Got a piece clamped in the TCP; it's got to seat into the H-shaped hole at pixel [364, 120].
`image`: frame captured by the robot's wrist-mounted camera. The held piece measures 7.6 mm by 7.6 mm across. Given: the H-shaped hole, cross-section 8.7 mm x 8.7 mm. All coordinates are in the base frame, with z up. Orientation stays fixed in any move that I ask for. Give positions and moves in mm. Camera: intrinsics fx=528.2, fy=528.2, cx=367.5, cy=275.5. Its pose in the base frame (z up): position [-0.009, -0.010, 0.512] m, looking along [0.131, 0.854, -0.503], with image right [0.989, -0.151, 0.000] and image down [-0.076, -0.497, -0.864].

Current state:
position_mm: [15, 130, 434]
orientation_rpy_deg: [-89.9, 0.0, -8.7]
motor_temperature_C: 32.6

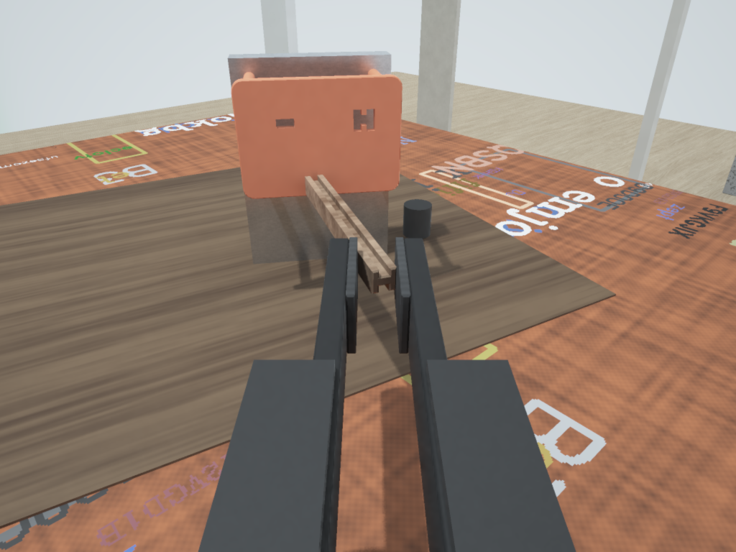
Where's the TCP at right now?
[15, 130, 434]

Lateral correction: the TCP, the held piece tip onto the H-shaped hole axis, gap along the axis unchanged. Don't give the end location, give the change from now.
[22, 0, 25]

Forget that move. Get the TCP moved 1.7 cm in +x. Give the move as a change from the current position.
[17, 0, 0]
